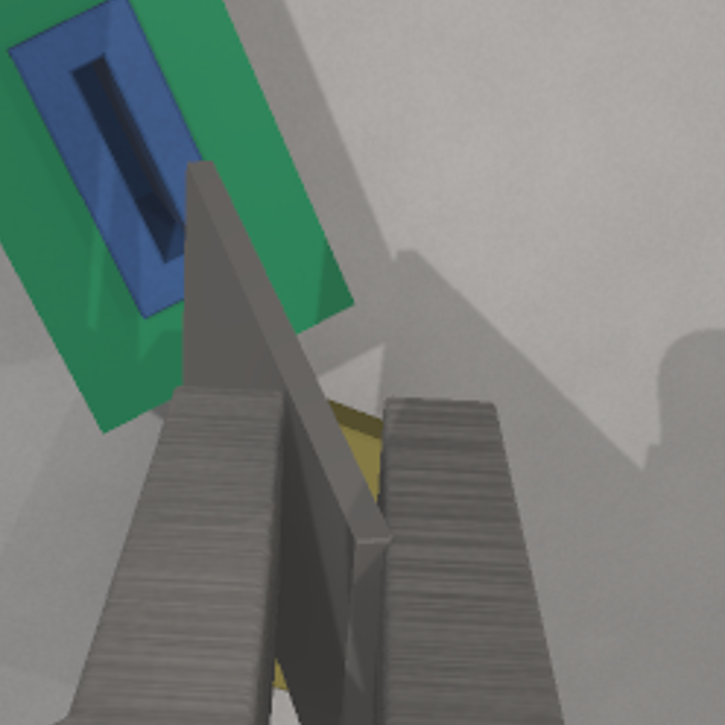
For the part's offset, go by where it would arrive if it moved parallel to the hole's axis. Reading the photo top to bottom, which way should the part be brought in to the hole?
Toward the top
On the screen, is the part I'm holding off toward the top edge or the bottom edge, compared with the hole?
bottom
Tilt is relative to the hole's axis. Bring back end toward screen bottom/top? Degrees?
Toward screen top, 7.2°
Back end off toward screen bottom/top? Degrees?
Toward screen bottom, 7.2°
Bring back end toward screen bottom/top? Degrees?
Toward screen top, 7.2°
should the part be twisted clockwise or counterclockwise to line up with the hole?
counterclockwise
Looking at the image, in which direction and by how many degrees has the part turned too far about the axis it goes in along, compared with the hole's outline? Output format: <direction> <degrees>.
clockwise 24.2
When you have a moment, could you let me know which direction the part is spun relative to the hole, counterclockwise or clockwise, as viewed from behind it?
Clockwise
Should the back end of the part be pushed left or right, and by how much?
Right, 3.0°
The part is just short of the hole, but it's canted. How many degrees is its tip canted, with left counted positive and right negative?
-3.0°
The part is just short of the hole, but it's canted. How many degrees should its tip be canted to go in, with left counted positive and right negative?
+3.0°
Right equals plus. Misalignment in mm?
-1.1 mm
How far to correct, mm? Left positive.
-1.1 mm
